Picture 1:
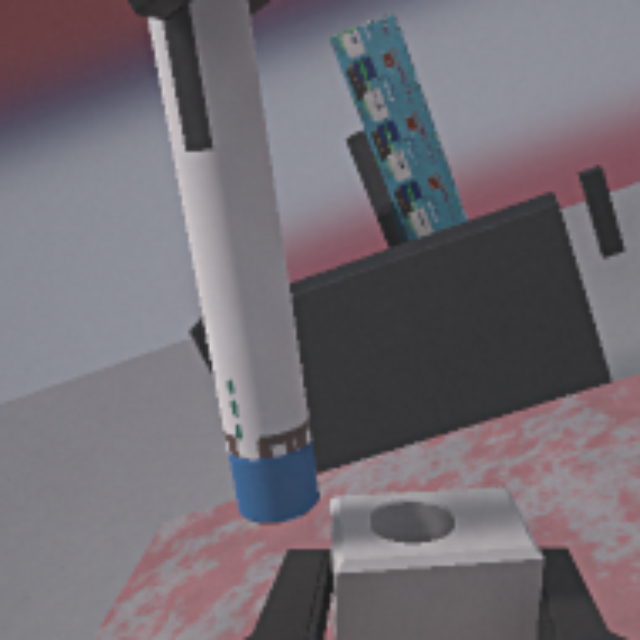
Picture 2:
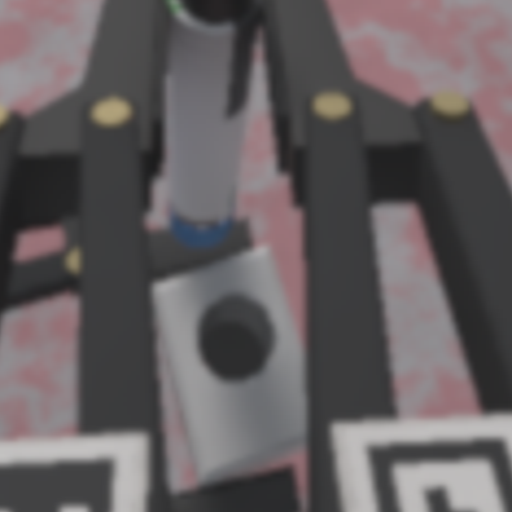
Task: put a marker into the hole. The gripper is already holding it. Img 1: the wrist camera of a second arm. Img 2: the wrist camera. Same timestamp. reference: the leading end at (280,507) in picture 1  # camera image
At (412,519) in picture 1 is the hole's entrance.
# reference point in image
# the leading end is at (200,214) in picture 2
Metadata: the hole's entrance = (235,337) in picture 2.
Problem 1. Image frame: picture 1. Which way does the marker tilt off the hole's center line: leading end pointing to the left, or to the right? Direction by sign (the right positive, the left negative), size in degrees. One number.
6
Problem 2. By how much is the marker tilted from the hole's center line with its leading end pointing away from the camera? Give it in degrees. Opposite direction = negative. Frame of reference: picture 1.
-2
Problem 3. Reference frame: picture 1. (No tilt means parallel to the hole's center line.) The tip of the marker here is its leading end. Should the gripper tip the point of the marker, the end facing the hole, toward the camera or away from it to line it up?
Away from it
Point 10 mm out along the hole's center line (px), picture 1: (413,473)
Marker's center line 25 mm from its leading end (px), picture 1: (259,379)
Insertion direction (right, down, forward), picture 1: [-0.04, 0.93, 0.36]
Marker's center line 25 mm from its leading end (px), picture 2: (203,170)
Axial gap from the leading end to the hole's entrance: 4.4 mm
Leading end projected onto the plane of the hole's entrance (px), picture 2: (200,219)
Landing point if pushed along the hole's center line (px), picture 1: (281,528)
